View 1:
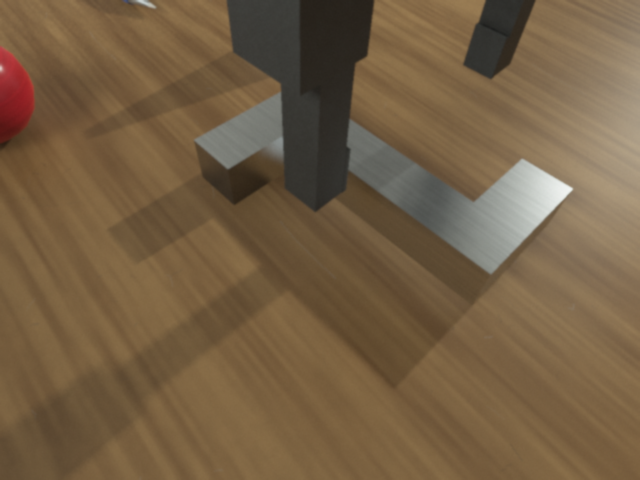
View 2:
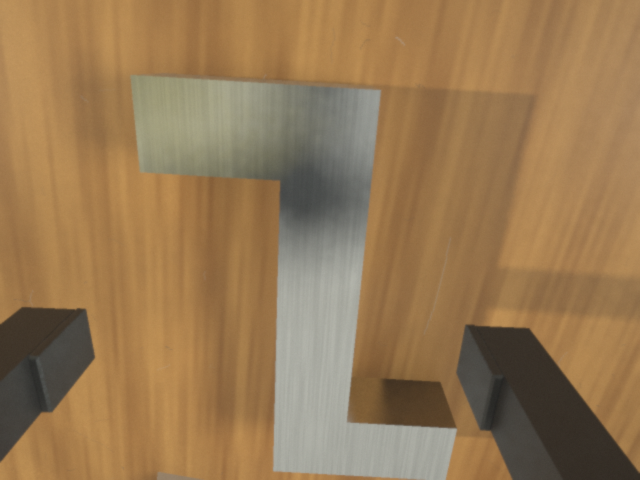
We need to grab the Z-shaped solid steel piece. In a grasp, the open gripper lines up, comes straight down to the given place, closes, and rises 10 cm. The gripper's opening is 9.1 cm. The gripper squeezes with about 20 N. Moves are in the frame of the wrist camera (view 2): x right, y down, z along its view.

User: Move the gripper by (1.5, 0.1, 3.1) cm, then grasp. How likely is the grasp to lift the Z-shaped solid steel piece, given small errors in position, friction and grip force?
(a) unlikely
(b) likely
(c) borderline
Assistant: b

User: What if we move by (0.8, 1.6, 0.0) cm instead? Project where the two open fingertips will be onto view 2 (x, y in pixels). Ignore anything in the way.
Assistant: (122, 396) and (490, 411)

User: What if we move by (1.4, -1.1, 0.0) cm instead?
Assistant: (150, 287) and (518, 302)

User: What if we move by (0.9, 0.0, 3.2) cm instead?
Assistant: (172, 312) and (456, 323)
